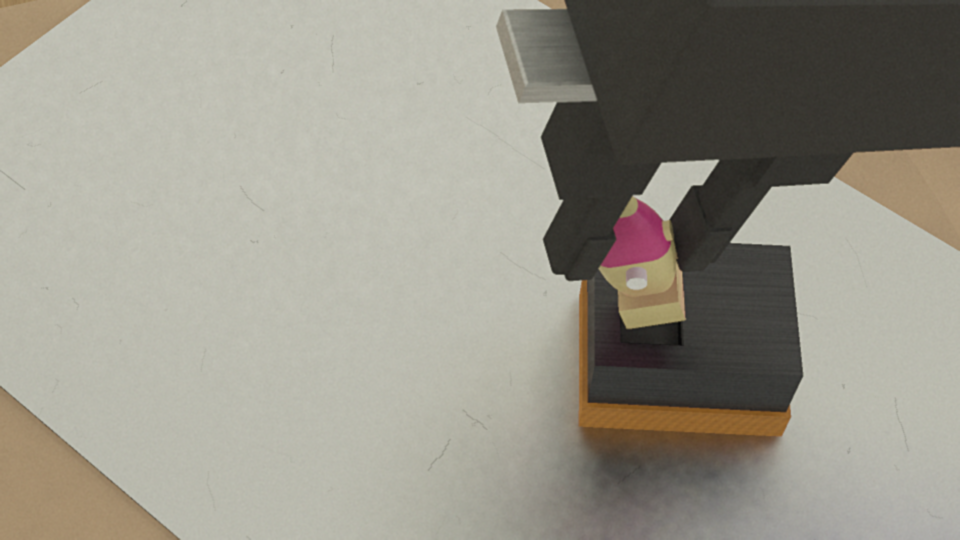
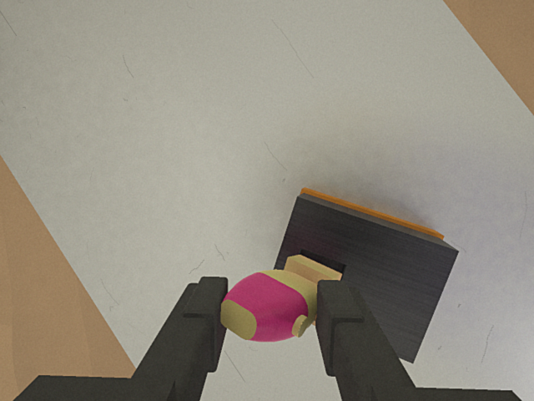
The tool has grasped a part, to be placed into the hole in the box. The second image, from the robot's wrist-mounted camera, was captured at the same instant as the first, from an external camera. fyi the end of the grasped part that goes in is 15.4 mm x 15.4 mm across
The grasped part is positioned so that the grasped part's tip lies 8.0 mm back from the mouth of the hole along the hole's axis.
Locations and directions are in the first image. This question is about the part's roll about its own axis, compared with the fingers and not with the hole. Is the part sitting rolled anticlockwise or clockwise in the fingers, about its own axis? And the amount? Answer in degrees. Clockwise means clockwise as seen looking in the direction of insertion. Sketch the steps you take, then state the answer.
Across its leading end, its midline runs from [627, 305] to [682, 296]
Square in the fingers, that would run from [629, 312] to [680, 289]
So it's rolled about 18° clockwise
Final answer: Clockwise, 18°
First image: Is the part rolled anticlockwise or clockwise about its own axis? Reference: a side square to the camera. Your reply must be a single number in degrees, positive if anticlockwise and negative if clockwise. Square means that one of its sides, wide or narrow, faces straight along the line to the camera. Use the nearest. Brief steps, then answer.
Across its leading end, its midline runs from [627, 305] to [682, 296]
Square to the camera, that would run from [629, 311] to [681, 290]
So it's rolled about 16° clockwise
Final answer: -16
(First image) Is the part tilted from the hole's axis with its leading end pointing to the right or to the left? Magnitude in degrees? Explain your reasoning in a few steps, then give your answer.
Leading end at [655, 300]
30 mm back along its center line: [628, 236]
If it were straight, that would be at [671, 236]
The difference has a component of 41.5 px to the left
At about 4.1 px/mm, that's 41.5 / 4.1 = 10.1 mm
Its back end leans asin(10.1 / 30) = 20° that way, so its leading end points to the right
Final answer: Right, 20°
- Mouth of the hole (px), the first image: [651, 317]
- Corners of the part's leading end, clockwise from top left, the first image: [626, 282], [680, 273], [684, 320], [628, 328]
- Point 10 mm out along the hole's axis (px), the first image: [656, 297]
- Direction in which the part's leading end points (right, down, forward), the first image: [0.32, 0.55, 0.78]
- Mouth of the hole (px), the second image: [315, 278]
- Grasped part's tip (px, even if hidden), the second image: [314, 285]
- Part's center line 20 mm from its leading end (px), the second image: [285, 298]
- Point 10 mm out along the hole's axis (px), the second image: [313, 288]
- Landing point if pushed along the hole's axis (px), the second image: [315, 277]
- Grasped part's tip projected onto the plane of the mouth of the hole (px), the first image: [651, 316]
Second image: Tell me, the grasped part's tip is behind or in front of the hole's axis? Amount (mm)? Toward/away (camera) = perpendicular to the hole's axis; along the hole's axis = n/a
In front, 0.2 mm
